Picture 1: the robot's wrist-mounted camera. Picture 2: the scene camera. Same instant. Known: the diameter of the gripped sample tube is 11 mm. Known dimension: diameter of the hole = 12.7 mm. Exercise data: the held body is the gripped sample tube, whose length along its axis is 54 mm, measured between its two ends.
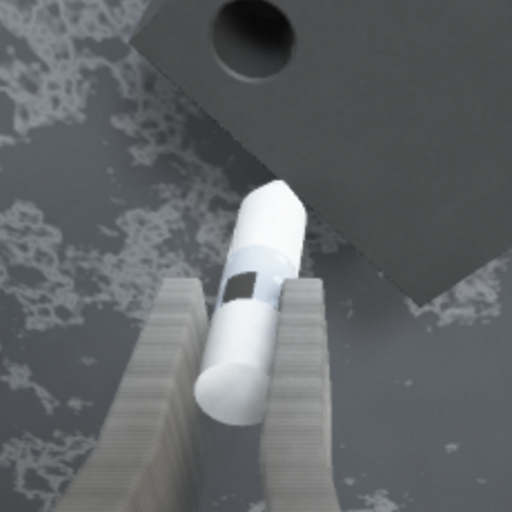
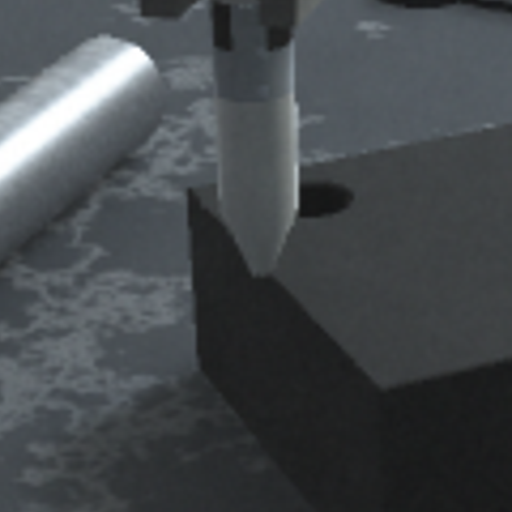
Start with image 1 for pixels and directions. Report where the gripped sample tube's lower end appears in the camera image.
[278, 186]
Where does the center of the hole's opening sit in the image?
[252, 41]
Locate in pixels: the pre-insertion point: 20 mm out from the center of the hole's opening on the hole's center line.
[235, 101]
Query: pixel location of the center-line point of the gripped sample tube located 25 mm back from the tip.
[262, 268]
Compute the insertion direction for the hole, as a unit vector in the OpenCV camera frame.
[0.00, -0.68, 0.73]
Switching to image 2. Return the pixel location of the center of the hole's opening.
[307, 198]
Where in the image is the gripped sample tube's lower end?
[261, 272]
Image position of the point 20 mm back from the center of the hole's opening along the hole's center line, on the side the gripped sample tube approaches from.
[301, 73]
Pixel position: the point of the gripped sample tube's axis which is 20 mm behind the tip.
[256, 137]
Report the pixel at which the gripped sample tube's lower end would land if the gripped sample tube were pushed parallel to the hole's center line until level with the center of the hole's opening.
[261, 273]
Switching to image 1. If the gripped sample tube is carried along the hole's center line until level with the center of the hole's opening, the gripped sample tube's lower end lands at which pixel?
[279, 186]
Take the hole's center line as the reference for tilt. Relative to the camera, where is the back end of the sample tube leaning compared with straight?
Toward the camera
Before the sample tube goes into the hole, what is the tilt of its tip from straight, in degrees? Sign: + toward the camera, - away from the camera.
-2°
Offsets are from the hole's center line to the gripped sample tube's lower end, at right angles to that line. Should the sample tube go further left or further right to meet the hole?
left
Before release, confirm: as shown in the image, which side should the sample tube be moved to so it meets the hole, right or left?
Left
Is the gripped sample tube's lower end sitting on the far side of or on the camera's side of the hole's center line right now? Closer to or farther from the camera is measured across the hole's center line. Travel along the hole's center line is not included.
Far side
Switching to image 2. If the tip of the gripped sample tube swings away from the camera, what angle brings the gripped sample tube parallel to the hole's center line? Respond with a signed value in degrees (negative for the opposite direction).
2
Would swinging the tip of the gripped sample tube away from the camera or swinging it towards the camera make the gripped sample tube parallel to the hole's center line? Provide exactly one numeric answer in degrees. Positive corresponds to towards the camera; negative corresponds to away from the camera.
-2
